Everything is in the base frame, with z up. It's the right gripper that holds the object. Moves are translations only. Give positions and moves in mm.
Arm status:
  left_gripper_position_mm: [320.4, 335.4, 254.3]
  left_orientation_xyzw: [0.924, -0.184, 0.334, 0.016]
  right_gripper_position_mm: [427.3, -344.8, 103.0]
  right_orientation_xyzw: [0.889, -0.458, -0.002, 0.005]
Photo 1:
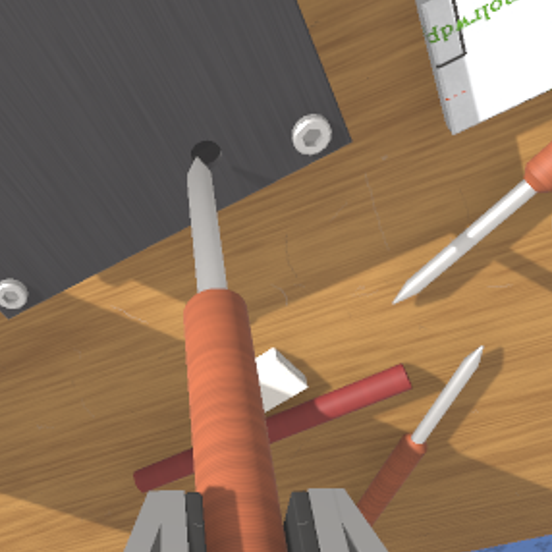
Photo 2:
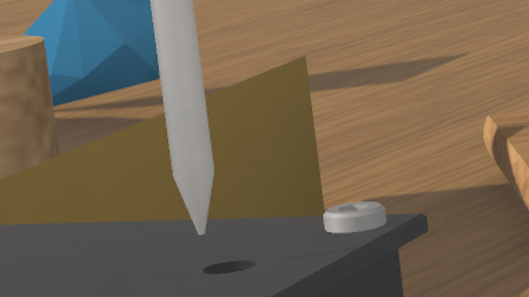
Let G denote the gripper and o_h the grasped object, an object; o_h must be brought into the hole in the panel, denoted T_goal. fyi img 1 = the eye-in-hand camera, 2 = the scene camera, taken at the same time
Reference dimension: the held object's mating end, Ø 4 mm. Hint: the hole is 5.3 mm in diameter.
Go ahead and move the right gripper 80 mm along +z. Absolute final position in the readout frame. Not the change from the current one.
[427.3, -344.8, 183.0]

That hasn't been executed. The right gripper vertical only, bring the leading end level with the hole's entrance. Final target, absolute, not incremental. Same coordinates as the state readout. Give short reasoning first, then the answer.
Now at [427.3, -344.8, 103.0]
Move by [0.0, 0.0, -3.5]
x: 427.3 + 0.0 = 427.3
y: -344.8 + 0.0 = -344.8
z: 103.0 - 3.5 = 99.5
Final answer: [427.3, -344.8, 99.5]
